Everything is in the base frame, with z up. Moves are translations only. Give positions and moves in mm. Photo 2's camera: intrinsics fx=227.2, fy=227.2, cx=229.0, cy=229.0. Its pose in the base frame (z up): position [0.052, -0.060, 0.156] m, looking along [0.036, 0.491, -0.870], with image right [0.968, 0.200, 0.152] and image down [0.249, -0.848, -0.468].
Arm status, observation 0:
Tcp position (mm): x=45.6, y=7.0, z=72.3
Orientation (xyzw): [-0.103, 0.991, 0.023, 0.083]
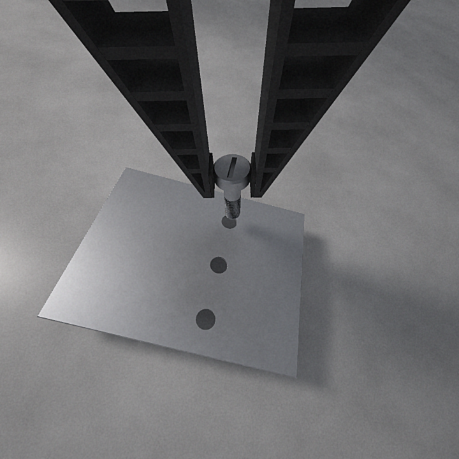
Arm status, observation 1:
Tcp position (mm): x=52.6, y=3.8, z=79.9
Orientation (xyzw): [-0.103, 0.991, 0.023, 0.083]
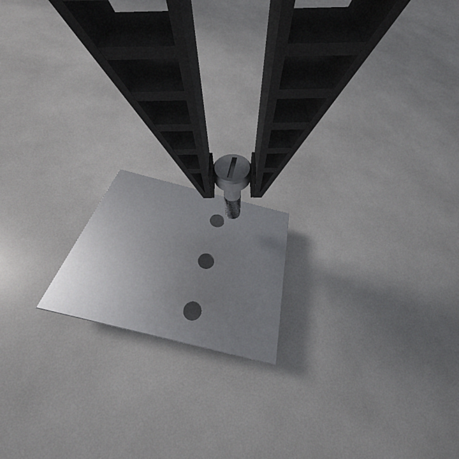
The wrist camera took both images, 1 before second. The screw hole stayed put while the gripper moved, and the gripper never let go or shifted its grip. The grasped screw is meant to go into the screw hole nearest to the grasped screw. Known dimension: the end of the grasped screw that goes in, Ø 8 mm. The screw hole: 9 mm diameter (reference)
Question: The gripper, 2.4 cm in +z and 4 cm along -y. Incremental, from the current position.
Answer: x=0.0, y=-40.0, z=24.0
